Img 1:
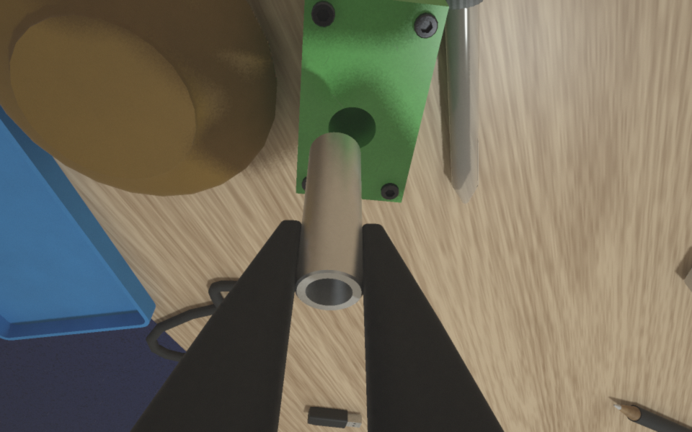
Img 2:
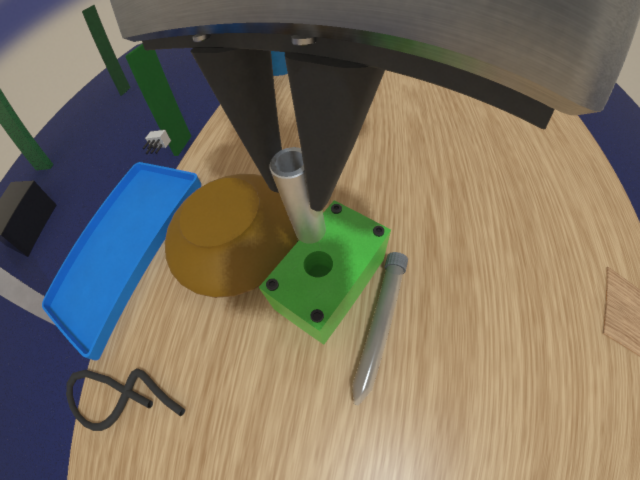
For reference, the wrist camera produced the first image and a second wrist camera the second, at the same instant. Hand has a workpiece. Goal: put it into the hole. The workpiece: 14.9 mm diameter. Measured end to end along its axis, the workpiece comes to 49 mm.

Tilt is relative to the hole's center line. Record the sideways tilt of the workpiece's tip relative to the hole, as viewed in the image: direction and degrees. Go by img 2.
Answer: Right, 3.5°
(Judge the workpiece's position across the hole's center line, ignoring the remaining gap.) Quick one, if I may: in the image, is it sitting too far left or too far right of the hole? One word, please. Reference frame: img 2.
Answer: left
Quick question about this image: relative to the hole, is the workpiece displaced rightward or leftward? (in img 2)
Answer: It's displaced leftward.
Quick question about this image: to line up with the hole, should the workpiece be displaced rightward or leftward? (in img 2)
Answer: It should be displaced rightward.
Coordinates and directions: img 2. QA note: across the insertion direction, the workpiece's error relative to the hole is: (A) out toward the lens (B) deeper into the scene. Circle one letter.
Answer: B
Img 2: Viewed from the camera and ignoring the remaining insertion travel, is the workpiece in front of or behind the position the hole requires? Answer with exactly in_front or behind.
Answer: behind
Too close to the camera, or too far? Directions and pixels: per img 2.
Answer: Too far.
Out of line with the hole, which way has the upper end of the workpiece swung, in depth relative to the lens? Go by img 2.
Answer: Toward the lens
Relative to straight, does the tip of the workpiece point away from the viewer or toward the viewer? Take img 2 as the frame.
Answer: away
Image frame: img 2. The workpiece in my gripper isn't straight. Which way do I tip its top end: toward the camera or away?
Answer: Away from the camera.
